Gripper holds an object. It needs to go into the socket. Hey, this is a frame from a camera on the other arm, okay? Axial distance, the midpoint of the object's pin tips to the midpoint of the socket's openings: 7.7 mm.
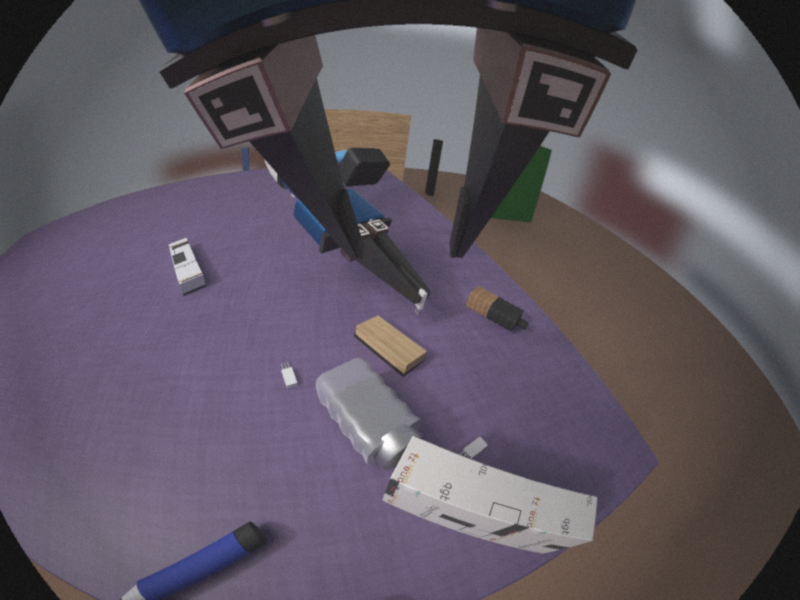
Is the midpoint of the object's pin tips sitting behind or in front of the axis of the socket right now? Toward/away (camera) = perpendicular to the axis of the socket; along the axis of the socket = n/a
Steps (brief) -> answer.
Tip at [416, 313], socket at [380, 323]
Gap along the axis ≈ 7.7 mm
Pushed straight in, it lands at [414, 320]
Its miss has a component of 10.9 px away from the viewer
Scale that way ≈ 0.65 px/mm
Offset = 10.9 / 0.65 = 16.8 mm
=> behind
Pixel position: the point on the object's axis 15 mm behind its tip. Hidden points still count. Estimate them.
[420, 299]
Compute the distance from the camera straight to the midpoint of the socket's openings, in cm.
24.7 cm
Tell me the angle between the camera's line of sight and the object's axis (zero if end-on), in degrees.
61
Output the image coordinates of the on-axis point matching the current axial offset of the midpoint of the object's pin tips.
[382, 316]
